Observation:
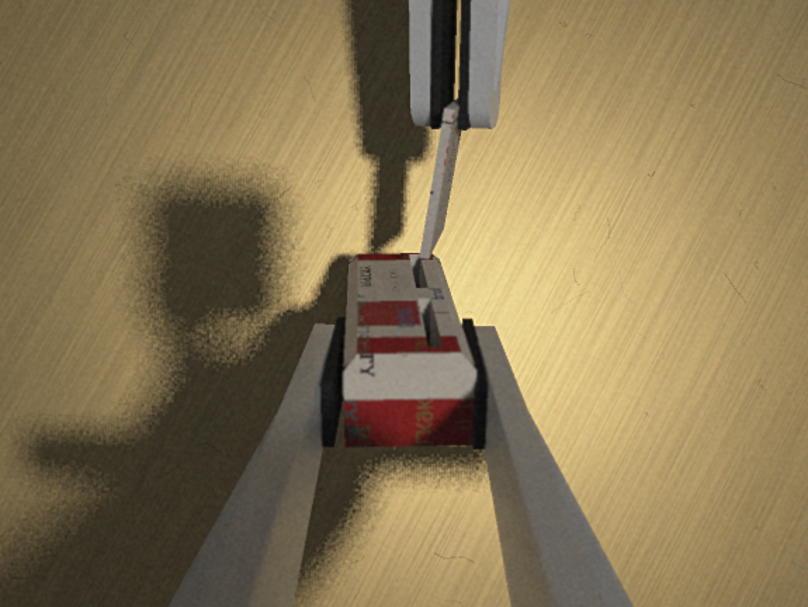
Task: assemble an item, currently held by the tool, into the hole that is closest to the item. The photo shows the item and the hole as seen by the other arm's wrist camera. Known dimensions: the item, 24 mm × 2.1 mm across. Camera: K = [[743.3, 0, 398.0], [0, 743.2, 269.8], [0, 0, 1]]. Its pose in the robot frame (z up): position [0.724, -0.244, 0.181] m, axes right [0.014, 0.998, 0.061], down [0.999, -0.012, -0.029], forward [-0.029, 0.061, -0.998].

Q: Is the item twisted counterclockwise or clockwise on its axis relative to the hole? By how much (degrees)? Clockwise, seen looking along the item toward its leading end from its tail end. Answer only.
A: Clockwise, 14°
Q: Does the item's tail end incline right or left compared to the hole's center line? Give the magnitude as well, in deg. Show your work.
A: Leading end at (432, 243)
30 mm back along its center line: (455, 111)
If it were straight, that would be at (435, 109)
The difference has a component of 19.7 px right
At about 4.65 px/mm, that's 19.7 / 4.65 = 4.2 mm
Its tail end leans asin(4.2 / 30) = 8° that way, so its leading end points left
=> Right, 8°
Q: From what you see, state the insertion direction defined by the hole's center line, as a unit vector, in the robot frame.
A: [0.94, 0.00, -0.35]
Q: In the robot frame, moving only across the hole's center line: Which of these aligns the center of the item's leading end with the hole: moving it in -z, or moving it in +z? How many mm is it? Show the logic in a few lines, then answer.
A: Move right ≈ -3.2 mm, along [0.04, 0.99, 0.10]
Move away from the camera ≈ 2.7 mm, along [-0.35, 0.10, -0.93]
z: -3.2 × 0.1 + 2.7 × -0.93 = -2.8 mm
=> -z, 2.8 mm
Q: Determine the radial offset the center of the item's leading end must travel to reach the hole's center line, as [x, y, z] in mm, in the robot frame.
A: [-1.1, -2.9, -2.9]
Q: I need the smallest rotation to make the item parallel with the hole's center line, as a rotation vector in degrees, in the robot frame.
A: [3, -2, 7]
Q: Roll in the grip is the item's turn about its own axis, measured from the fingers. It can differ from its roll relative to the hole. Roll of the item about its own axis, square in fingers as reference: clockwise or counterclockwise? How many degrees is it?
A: Counterclockwise, 7°
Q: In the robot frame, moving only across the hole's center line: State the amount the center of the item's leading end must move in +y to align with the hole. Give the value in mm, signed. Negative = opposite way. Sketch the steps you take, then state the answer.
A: Move right ≈ -3.2 mm, along [0.04, 0.99, 0.10]
Move away from the camera ≈ 2.7 mm, along [-0.35, 0.10, -0.93]
y: -3.2 × 0.99 + 2.7 × 0.1 = -2.9 mm
=> -2.9
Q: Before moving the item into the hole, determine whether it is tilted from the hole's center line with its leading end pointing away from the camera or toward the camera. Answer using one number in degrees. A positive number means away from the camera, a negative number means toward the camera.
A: 1
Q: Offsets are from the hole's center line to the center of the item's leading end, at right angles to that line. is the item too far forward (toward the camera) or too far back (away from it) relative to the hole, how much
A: too far forward, 2.7 mm
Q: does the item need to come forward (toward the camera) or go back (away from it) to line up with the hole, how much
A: back, 2.7 mm
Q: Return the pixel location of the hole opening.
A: (418, 270)
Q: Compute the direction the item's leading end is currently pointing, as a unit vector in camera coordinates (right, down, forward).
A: [-0.15, 0.93, 0.35]
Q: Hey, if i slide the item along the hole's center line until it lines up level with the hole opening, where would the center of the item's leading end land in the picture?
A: (431, 274)
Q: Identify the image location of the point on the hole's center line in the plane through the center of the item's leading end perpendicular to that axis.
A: (418, 239)
